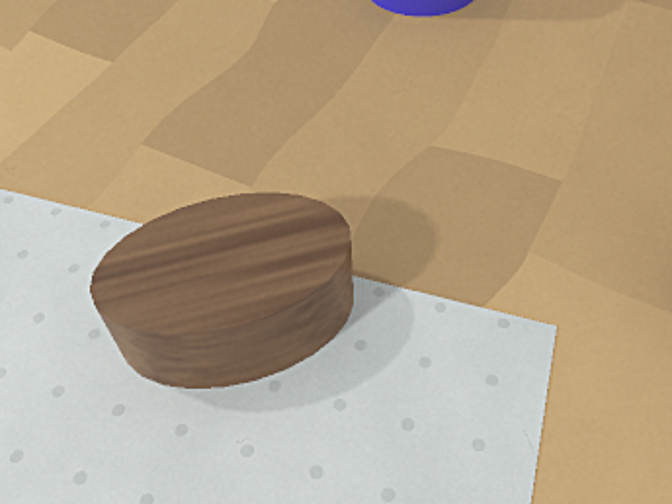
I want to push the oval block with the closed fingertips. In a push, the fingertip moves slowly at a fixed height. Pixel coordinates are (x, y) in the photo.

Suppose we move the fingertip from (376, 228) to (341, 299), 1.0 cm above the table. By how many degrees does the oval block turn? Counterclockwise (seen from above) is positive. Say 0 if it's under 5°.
-28

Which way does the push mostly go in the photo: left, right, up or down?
down
